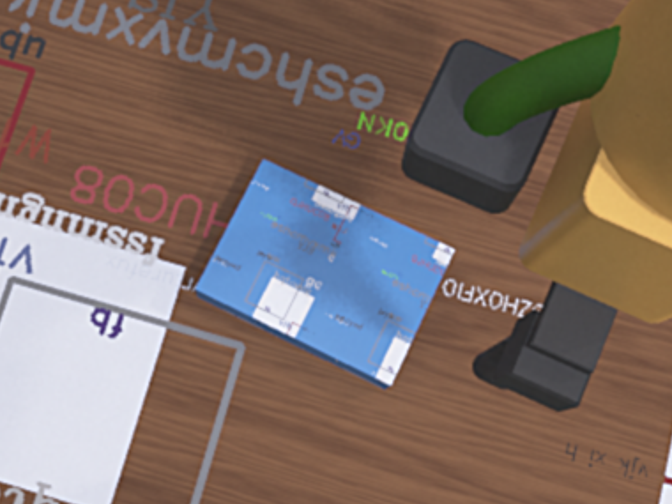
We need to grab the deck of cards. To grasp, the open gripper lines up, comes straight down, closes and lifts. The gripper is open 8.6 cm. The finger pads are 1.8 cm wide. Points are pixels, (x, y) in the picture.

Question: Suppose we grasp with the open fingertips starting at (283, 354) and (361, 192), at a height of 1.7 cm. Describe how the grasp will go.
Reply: It's held firmly, and lifts cleanly.
